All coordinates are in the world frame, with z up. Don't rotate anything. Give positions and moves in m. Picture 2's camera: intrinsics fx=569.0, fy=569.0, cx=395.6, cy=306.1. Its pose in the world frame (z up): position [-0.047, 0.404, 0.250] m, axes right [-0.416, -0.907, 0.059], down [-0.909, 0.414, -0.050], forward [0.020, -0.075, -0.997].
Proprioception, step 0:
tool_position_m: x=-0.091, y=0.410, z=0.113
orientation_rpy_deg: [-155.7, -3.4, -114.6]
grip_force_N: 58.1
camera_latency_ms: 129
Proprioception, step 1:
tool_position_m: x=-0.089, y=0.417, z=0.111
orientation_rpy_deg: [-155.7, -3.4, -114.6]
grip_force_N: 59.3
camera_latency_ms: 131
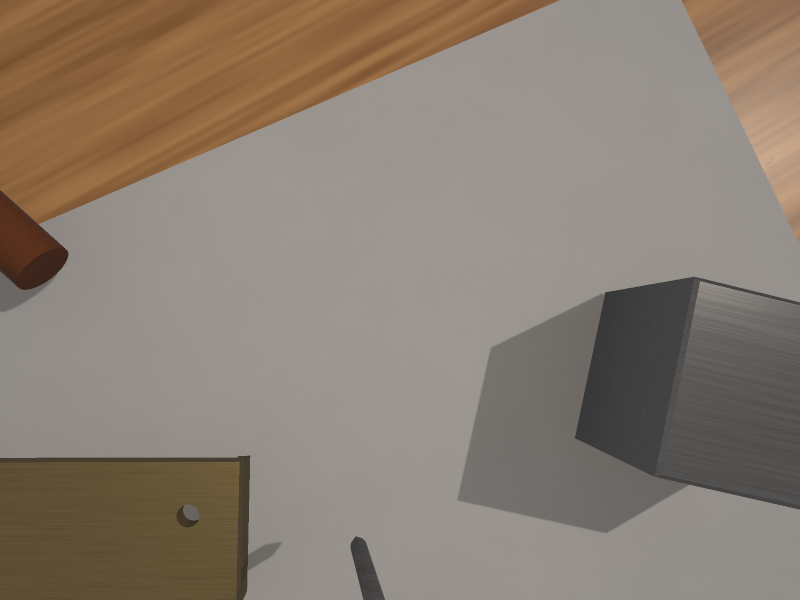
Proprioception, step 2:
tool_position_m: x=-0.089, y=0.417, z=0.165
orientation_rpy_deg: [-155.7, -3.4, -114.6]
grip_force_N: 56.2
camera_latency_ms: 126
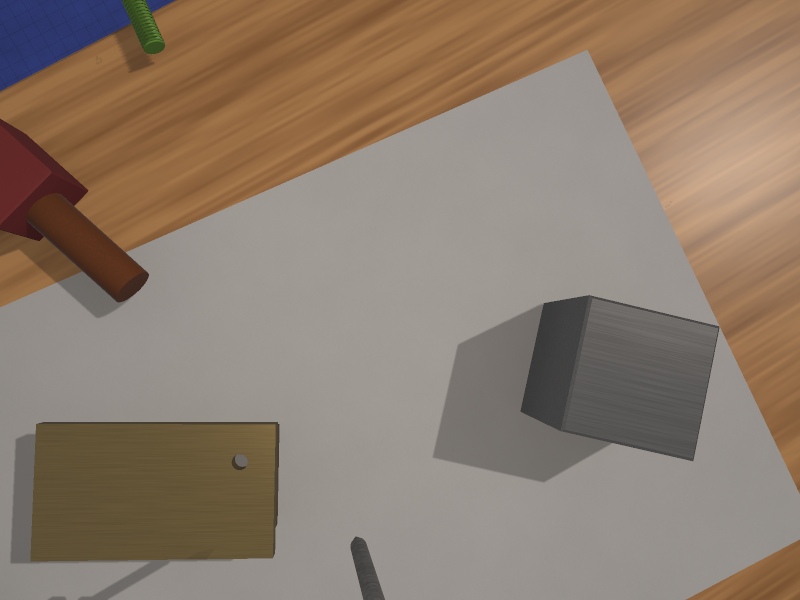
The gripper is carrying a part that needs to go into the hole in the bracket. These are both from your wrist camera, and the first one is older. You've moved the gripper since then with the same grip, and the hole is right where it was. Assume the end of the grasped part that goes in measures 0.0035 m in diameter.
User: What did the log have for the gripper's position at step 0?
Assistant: x=-0.091, y=0.410, z=0.113
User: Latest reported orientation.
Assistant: [-155.7, -3.4, -114.6]
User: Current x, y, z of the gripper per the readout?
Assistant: x=-0.089, y=0.417, z=0.165
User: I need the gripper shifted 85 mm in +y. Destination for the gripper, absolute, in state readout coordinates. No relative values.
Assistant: x=-0.089, y=0.502, z=0.165
